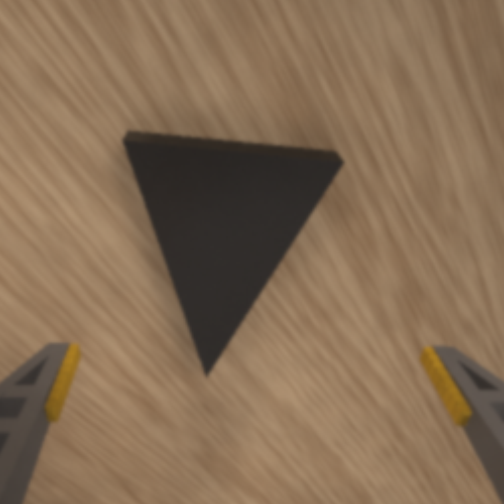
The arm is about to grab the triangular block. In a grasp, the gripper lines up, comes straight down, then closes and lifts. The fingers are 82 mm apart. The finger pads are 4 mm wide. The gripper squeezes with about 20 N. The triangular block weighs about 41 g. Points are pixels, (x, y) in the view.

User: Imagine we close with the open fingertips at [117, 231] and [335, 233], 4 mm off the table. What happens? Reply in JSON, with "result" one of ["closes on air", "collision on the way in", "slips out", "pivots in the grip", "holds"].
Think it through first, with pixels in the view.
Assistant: Way in: clear.
The fingers overlap it by 8 mm from their tips.
Width at the pads: 49 mm
Once gripped, the pads press on it about 20° from head-on.
Weight: about 41 g
Center of mass: [222, 236], 2 mm horizontally from the middle of where it's gripped
The pads can hold that.
Answer: {"result": "holds"}
